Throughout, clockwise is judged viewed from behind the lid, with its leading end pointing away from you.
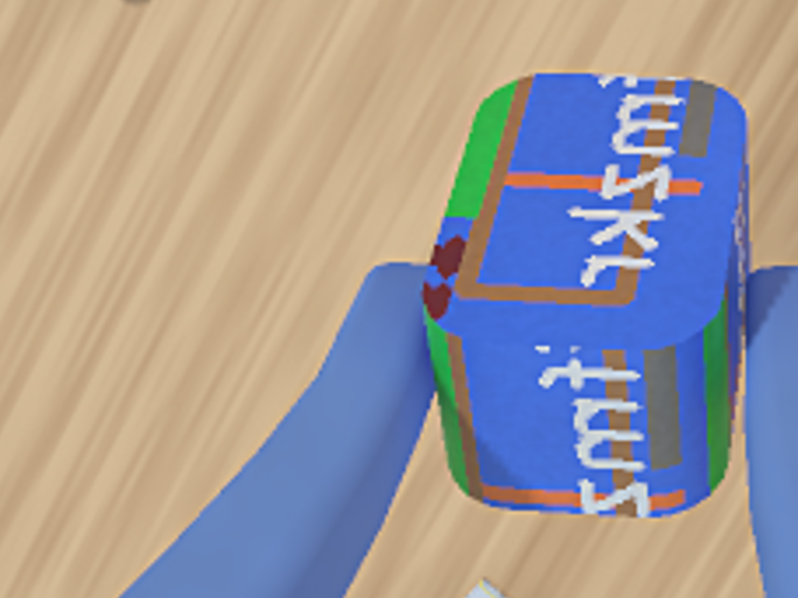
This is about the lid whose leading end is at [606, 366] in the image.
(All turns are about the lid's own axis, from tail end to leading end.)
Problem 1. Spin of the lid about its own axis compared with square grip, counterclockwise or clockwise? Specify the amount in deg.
Clockwise, 4.8°

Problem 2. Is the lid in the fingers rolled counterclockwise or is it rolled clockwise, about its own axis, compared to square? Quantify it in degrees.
Clockwise, 4.8°
